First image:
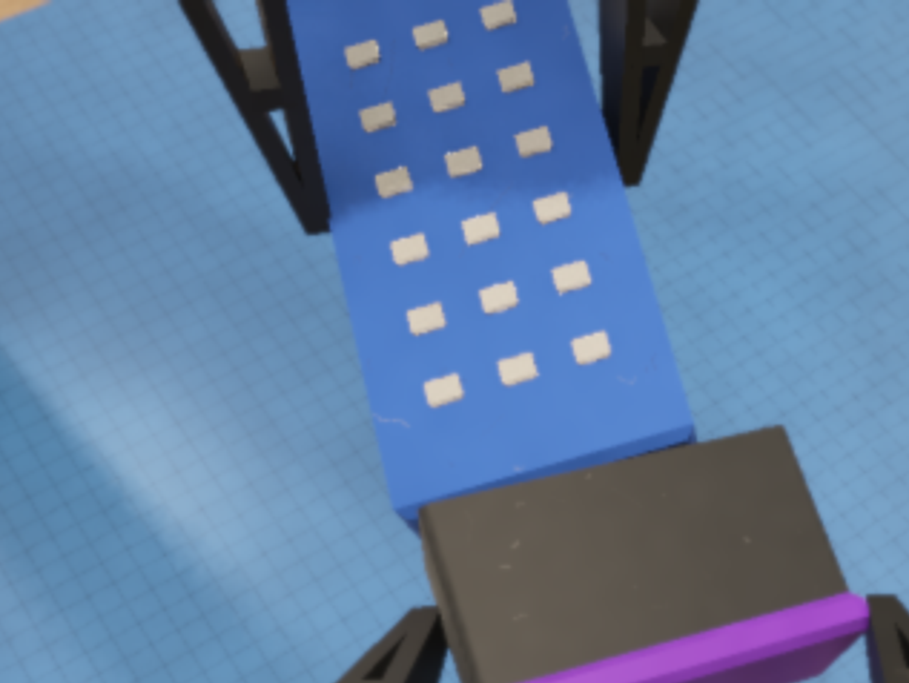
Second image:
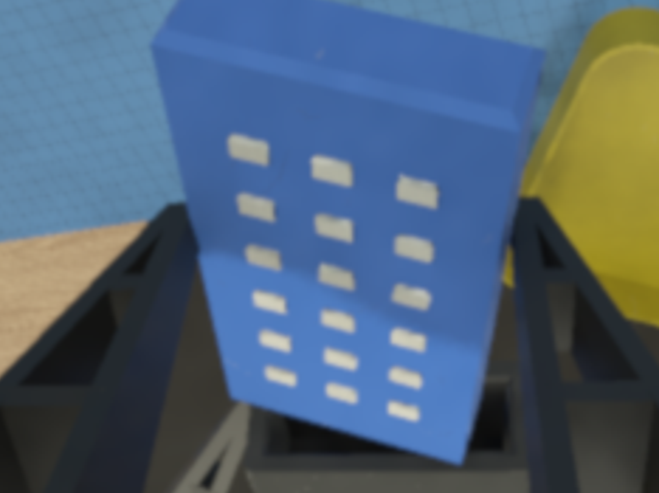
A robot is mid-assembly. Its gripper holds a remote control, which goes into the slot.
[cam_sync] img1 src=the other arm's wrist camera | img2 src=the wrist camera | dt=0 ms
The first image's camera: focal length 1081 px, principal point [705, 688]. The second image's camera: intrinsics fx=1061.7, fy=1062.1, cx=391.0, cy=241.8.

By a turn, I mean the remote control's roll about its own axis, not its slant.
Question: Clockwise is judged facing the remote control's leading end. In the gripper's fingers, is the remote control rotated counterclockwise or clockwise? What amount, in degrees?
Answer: counterclockwise, 16°

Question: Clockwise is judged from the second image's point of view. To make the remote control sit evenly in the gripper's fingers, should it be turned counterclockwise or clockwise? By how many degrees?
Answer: counterclockwise, 16°
